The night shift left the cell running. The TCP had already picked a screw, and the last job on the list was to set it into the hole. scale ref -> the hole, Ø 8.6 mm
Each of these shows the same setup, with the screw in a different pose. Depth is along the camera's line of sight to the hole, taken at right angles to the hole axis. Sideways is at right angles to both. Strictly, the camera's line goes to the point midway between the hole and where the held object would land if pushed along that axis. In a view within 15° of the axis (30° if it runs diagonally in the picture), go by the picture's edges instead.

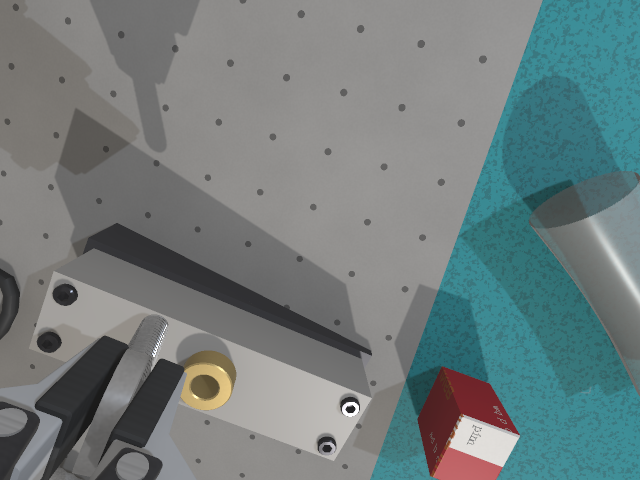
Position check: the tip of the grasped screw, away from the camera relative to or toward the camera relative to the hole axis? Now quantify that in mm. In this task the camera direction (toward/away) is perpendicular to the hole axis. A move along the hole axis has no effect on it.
Toward, 12.6 mm
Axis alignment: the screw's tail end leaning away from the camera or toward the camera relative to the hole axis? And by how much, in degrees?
Toward, 4°
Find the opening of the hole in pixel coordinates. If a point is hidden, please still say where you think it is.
[204, 387]
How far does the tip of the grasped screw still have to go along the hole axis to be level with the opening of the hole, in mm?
0.6 mm

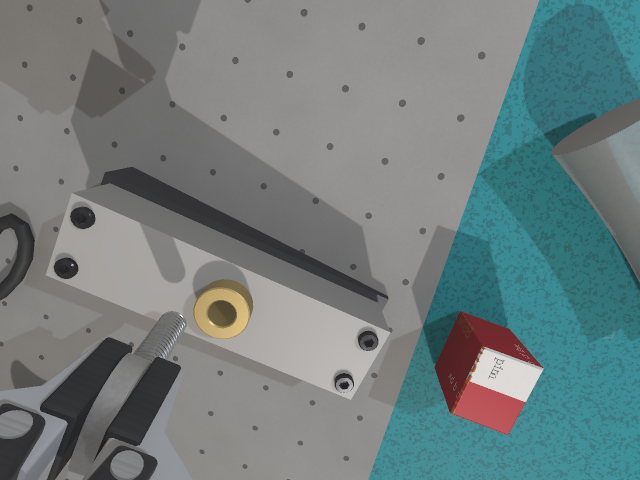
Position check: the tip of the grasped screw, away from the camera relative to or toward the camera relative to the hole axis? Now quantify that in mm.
Away, 7.0 mm
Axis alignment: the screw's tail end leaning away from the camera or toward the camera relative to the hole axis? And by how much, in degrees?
Away, 3°
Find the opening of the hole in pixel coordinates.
[221, 314]
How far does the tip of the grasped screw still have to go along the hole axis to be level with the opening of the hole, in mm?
4.8 mm

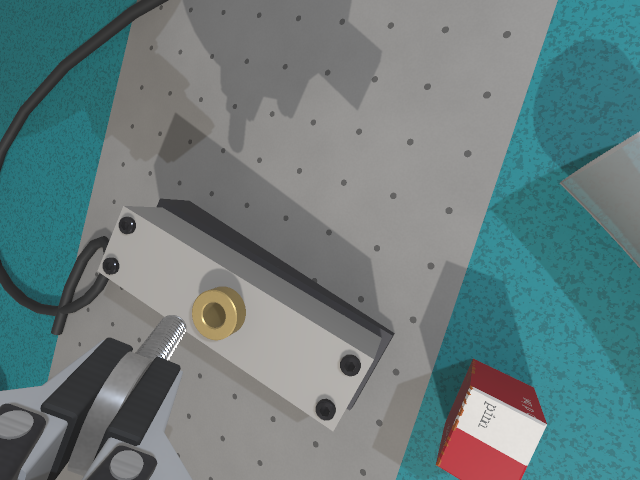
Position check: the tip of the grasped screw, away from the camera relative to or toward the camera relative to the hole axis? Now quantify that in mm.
Away, 1.5 mm
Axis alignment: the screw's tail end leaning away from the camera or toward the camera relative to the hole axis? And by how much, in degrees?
Toward, 10°
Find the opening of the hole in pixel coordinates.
[213, 315]
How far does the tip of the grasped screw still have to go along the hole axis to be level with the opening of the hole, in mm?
18.3 mm
